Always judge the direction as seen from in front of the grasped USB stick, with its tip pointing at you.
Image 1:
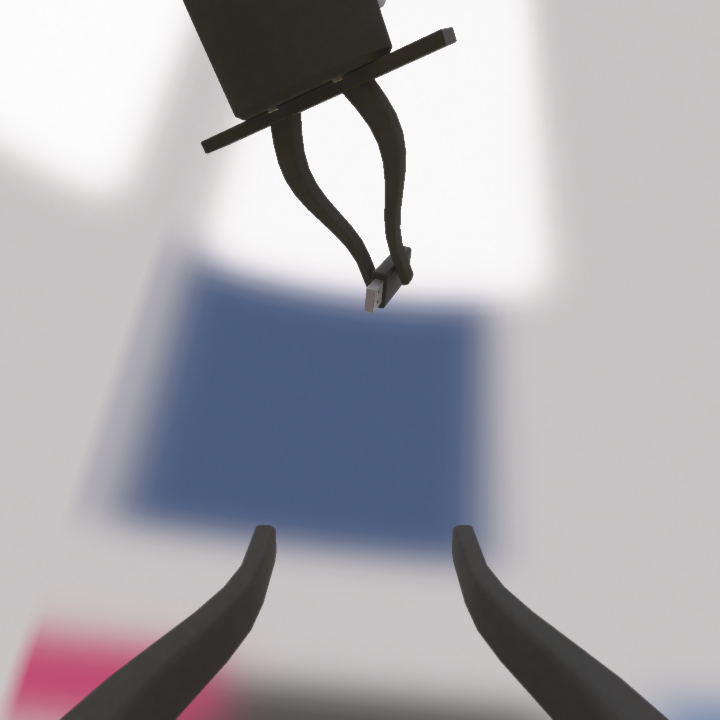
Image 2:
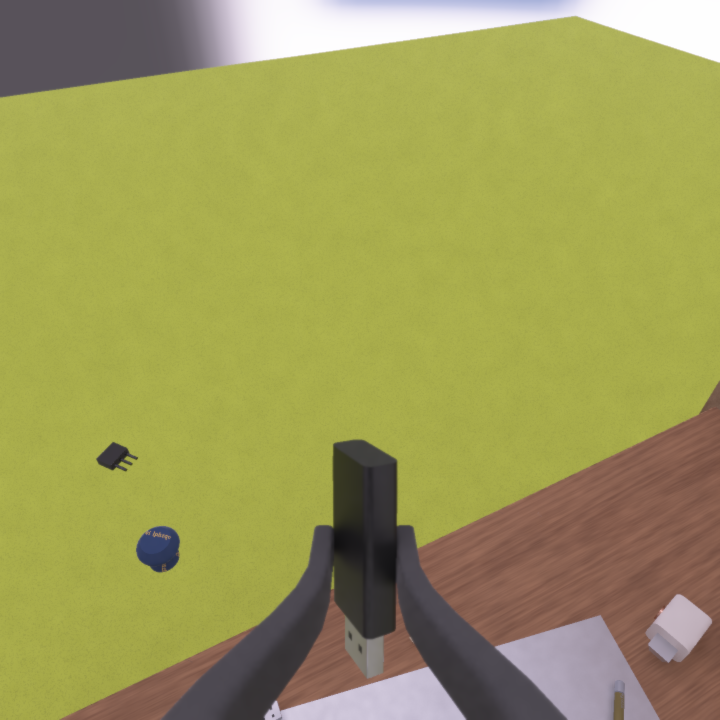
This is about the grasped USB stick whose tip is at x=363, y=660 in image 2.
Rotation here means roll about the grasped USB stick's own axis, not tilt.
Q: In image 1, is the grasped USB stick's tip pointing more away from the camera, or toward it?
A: toward
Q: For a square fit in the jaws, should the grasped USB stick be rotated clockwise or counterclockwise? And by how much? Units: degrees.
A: counterclockwise, 27.4 degrees
